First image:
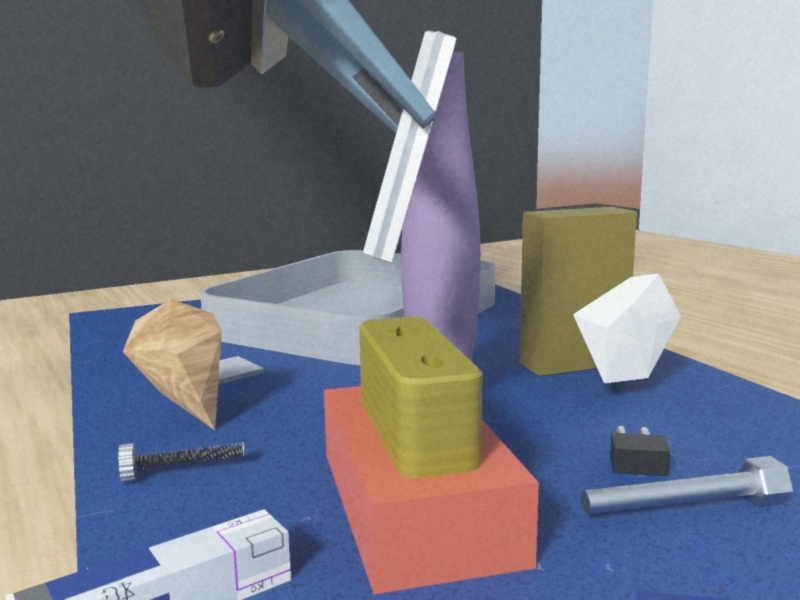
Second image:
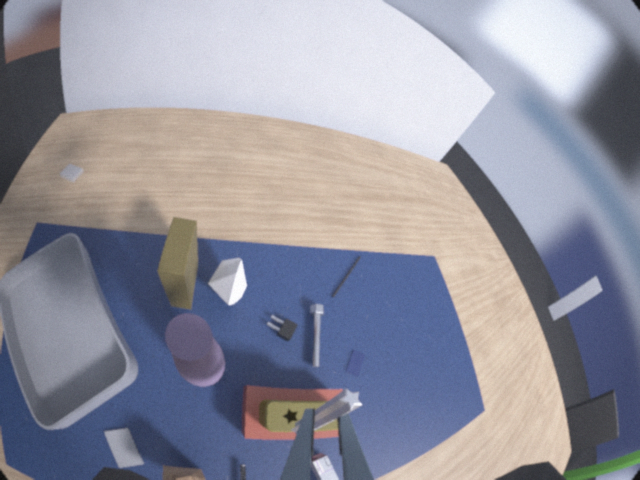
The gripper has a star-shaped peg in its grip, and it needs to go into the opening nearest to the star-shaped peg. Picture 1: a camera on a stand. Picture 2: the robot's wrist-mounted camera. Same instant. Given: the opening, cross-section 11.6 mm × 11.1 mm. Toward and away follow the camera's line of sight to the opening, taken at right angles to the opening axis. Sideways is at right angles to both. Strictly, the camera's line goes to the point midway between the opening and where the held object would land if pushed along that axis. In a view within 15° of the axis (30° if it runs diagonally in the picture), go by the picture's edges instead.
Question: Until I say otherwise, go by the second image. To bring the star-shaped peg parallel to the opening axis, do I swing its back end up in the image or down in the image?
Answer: Down

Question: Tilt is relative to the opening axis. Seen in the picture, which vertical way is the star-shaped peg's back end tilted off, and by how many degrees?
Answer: Up, 17°

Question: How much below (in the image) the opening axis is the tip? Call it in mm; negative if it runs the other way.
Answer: +7.4
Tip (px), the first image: (378, 258)
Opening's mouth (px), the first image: (404, 331)
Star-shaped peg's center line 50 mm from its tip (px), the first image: (426, 89)
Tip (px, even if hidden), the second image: (298, 430)
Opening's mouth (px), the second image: (290, 416)
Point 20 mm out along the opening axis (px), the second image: (300, 418)
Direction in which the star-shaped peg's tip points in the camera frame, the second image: [-0.37, 0.77, 0.52]
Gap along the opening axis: 22.1 mm
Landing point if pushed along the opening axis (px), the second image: (287, 426)
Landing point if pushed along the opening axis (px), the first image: (380, 331)

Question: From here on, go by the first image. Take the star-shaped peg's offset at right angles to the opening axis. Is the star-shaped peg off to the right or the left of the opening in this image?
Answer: The left

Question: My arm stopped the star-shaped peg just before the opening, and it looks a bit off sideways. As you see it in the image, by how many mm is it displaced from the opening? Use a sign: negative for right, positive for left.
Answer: +7.3 mm
